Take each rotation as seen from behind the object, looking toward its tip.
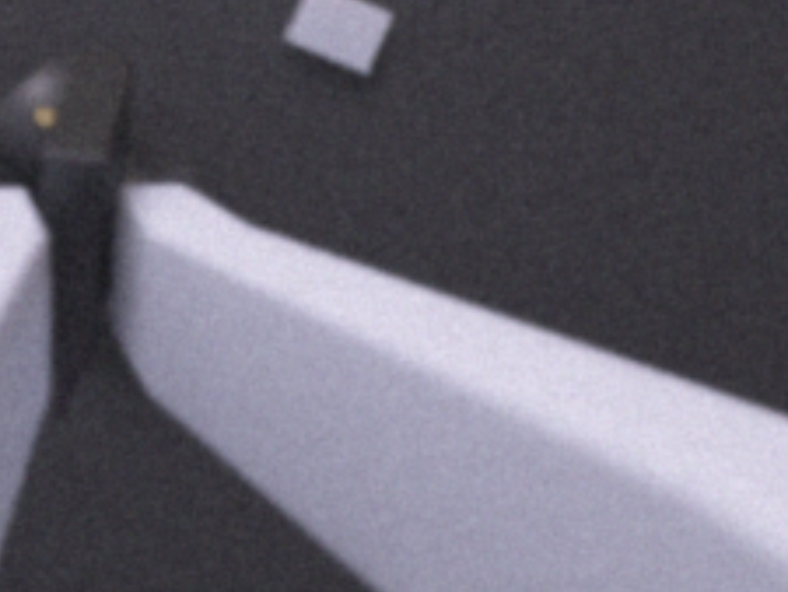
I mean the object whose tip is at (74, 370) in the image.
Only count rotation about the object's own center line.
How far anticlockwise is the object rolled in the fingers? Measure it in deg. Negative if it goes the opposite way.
-16
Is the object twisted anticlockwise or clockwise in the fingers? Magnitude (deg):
clockwise, 16°
